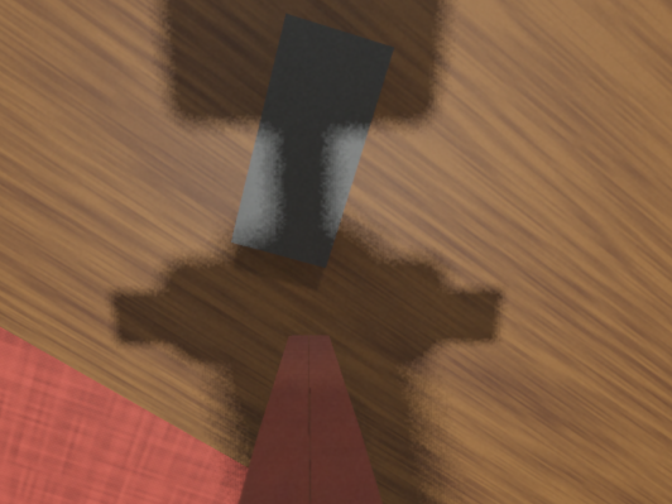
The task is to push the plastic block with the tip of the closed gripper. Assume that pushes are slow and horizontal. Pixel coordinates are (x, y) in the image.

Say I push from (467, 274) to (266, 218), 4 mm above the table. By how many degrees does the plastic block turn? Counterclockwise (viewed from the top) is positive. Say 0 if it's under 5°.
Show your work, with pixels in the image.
In the image, it goes mostly left.
The center of mass is at (307, 148).
The push's line passes below the center of mass.
Pushing left, below the center of mass, turns it clockwise.
Answer: -38
